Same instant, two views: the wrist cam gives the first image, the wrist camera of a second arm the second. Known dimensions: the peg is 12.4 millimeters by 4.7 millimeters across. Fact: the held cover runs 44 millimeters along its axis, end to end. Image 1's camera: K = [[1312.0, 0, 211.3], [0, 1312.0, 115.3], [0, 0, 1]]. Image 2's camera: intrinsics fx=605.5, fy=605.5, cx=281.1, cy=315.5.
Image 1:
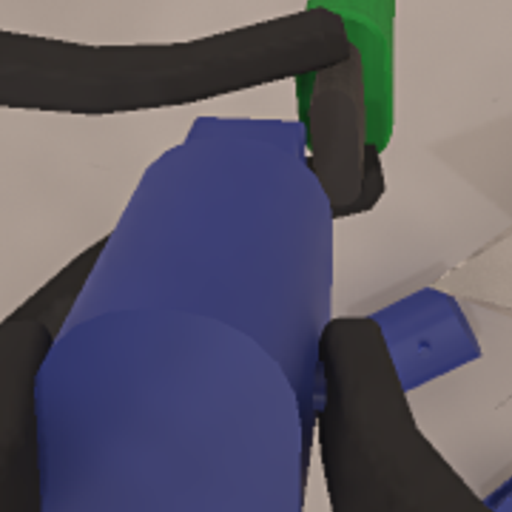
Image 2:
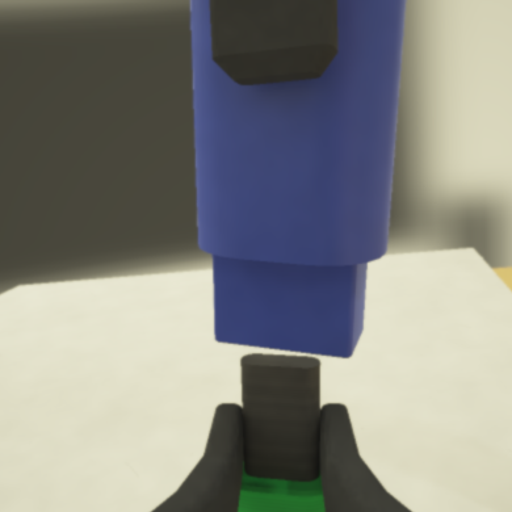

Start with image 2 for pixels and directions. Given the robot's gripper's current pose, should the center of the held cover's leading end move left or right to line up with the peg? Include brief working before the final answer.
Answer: Leading end at [290, 336], peg at [280, 360]
Gap along the axis ≈ 7.1 mm
Pushed straight on, it lands at [291, 384]
Its miss has a component of 10.5 px right
Scale that way ≈ 6.83 px/mm
Offset = 10.5 / 6.83 = 1.5 mm
Answer: Left
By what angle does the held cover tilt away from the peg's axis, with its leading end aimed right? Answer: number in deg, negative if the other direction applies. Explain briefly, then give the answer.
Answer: Leading end at [290, 336]
30 mm back along its center line: [295, 102]
If it were straight, that would be at [288, 102]
The difference has a component of 6.8 px right
At about 8.37 px/mm, that's 6.8 / 8.37 = 0.8 mm
Its back end leans asin(0.8 / 30) = 2° that way, so its leading end points left
Answer: -2
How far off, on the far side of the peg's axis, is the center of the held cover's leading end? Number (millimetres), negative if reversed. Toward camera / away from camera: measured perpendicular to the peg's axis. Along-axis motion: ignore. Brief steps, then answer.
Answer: Image 2: leading end at [290, 336], peg at [280, 360]
Image 1: leading end at [249, 207], peg at [335, 148]
Let g be the gap along the axis, d the offset away from image 2's camera, and s the offset to the right in image 2
s ≈ 1.5 mm
In image 2 it looks 3.3 mm out along the axis: 0.92 g + 0.39 d = 3.3
In image 1 it looks -7.4 mm across the axis (right is positive): 0.93 d + 0.37 s = -7.4
Solving: g = 7.2 mm, d = -8.6 mm
Answer: -8.6
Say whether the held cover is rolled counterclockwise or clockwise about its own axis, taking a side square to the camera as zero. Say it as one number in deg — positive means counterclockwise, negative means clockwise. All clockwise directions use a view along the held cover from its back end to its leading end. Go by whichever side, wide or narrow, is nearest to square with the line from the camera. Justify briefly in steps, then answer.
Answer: Across its leading end, its midline runs from [227, 328] to [357, 344]
Square to the camera, that would run from [223, 334] to [358, 337]
So it's rolled about 15° clockwise
Answer: -15
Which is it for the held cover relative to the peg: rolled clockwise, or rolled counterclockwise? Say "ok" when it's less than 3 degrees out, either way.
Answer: Clockwise
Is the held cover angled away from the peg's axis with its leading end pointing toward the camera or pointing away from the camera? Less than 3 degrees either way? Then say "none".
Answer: none
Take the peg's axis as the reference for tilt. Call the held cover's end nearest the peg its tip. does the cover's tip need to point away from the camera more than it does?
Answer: no
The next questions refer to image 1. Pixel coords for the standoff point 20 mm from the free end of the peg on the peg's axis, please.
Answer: [324, 225]
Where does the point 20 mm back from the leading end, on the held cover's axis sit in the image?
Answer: [218, 304]
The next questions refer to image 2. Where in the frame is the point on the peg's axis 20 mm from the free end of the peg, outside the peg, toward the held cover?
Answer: [278, 230]
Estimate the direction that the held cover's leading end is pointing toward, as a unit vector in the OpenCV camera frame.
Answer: [-0.01, 0.94, 0.34]
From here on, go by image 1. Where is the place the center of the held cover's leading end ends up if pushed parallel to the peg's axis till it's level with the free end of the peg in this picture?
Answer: [257, 181]
